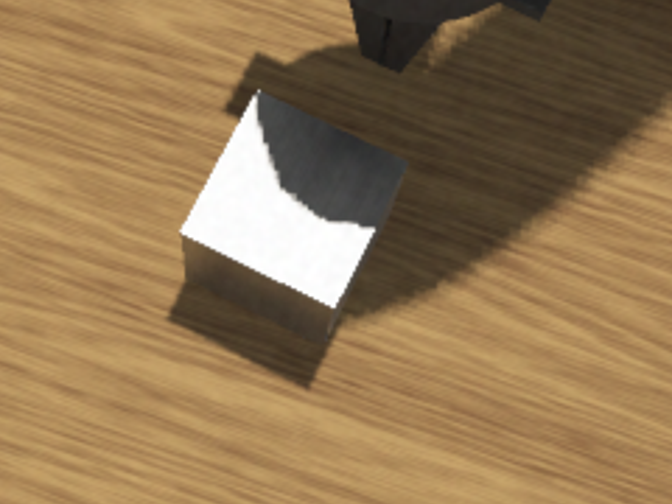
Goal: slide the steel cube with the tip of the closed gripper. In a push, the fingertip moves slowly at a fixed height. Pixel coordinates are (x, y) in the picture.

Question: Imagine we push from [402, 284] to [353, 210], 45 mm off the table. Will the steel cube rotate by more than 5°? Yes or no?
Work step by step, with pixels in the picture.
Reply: In the picture, it goes mostly up.
The center of mass is at [291, 223]. Projected to the push's height, it's at [294, 205].
The push's line passes right of the center of mass.
Pushing up, right of the center of mass, turns it counterclockwise.
Answer: Yes
